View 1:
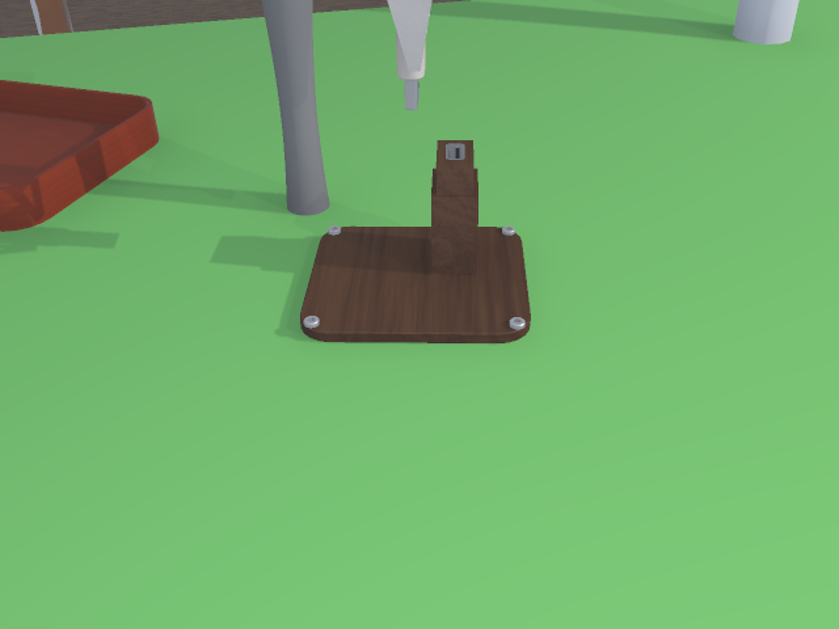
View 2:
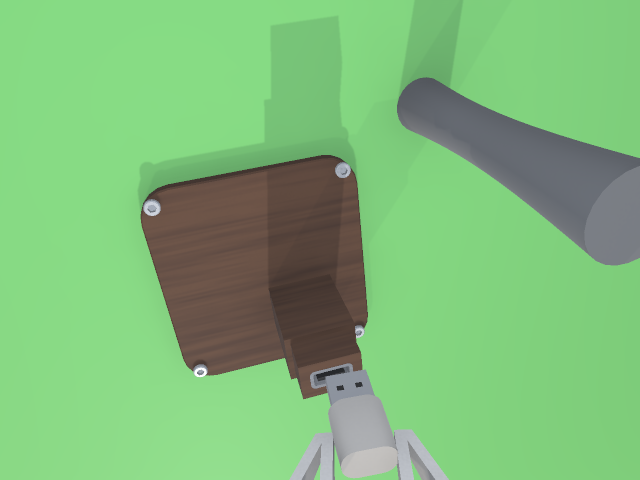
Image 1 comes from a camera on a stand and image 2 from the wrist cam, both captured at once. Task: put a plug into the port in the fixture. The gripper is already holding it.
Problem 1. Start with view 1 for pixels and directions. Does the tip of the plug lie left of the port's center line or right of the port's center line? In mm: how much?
left, 16.0 mm

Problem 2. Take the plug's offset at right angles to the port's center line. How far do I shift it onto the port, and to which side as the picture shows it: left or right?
16.0 mm to the right

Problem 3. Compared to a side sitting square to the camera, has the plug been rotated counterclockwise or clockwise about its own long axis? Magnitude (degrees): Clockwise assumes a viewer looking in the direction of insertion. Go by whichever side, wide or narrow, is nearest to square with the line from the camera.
clockwise, 5 deg

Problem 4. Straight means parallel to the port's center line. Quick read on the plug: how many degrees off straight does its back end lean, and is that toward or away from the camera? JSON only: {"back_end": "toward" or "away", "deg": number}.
{"back_end": "toward", "deg": 5}

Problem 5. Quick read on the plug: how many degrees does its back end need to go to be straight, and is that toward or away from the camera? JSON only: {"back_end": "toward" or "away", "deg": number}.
{"back_end": "away", "deg": 5}

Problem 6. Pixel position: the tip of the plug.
[412, 103]

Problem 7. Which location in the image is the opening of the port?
[455, 151]

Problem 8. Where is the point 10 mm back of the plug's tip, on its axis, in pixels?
[411, 77]

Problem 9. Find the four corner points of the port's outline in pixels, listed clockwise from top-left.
[448, 144], [461, 144], [461, 158], [448, 158]

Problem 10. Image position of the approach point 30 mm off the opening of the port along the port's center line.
[455, 74]

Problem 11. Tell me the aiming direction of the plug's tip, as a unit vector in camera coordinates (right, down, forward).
[0.02, 0.77, 0.64]

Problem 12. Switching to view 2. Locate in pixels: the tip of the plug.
[346, 378]

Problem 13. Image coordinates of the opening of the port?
[331, 375]

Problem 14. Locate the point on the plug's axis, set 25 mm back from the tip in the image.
[366, 448]

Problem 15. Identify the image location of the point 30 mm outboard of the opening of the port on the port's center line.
[359, 445]

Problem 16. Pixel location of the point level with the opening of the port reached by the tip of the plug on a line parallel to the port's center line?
[329, 338]

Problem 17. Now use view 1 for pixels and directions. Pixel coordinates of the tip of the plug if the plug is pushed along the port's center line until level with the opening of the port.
[413, 150]

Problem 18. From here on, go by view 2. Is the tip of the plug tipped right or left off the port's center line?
right

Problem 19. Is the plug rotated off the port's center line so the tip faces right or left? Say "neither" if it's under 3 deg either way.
right
